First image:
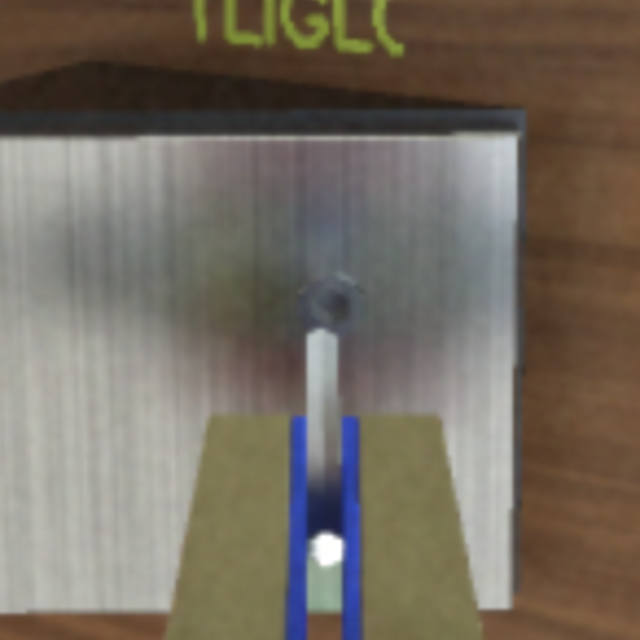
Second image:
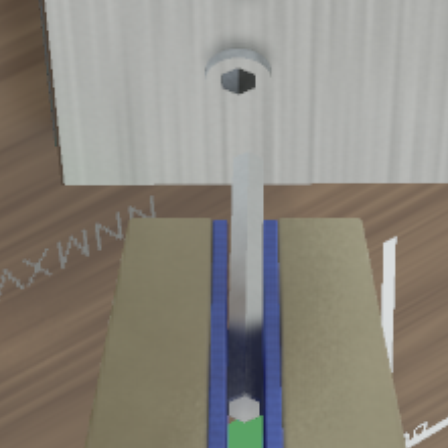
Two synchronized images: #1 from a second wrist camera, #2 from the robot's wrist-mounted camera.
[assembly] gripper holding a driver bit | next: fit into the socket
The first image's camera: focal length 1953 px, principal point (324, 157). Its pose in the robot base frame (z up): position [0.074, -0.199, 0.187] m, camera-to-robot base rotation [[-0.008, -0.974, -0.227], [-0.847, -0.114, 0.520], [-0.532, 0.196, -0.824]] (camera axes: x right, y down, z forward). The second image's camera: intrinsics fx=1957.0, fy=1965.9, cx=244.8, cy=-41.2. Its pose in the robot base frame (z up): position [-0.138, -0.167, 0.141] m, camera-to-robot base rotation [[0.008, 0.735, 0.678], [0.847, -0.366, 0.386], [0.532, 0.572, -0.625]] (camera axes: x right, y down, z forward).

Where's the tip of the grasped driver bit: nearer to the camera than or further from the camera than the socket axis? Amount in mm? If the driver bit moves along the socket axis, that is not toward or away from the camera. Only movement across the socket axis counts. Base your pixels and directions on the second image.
0.0 mm
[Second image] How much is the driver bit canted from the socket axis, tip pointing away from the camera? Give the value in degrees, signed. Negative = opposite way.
12
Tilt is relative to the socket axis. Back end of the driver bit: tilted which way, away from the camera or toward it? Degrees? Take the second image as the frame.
Toward the camera, 12°
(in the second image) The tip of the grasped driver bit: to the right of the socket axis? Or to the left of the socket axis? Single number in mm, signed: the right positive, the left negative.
1.0
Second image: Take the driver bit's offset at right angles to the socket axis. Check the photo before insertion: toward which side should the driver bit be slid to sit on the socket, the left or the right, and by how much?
The left, 1.0 mm
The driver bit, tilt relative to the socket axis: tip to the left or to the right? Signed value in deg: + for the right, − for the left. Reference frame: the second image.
1
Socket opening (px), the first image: (331, 307)
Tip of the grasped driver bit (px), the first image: (321, 342)
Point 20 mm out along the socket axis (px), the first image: (331, 370)
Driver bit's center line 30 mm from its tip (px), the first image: (324, 517)
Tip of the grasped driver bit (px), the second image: (248, 164)
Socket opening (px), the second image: (238, 81)
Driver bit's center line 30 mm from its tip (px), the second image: (245, 371)
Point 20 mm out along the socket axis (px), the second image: (238, 230)
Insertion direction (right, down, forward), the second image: [0.00, -0.68, 0.73]
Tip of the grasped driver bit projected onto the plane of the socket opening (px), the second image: (248, 81)
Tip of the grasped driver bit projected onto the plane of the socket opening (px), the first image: (321, 307)
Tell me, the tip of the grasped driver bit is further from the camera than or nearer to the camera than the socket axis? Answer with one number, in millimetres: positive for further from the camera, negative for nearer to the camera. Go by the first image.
0.0
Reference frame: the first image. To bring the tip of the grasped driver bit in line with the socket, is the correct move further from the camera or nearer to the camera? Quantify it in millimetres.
0.0 mm
